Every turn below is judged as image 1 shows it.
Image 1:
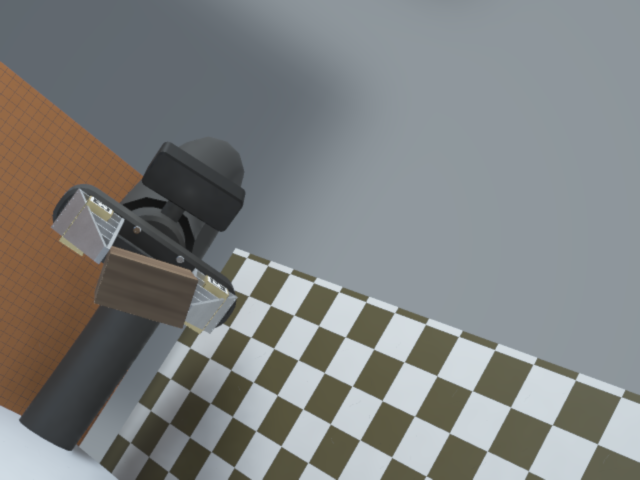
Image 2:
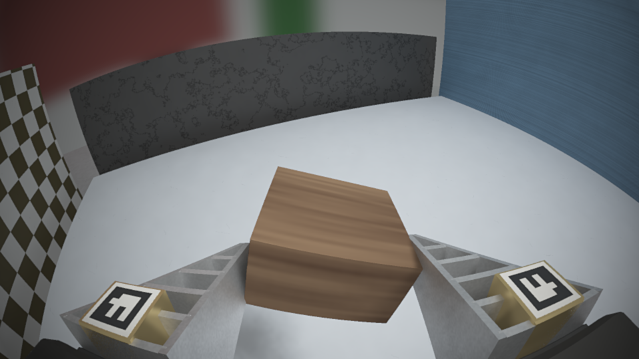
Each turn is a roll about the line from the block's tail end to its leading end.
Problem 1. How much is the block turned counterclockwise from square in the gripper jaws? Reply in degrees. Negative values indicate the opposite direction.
17.1

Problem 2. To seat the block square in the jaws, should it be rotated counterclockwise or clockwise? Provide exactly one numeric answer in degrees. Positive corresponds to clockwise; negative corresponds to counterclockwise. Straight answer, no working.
17.1
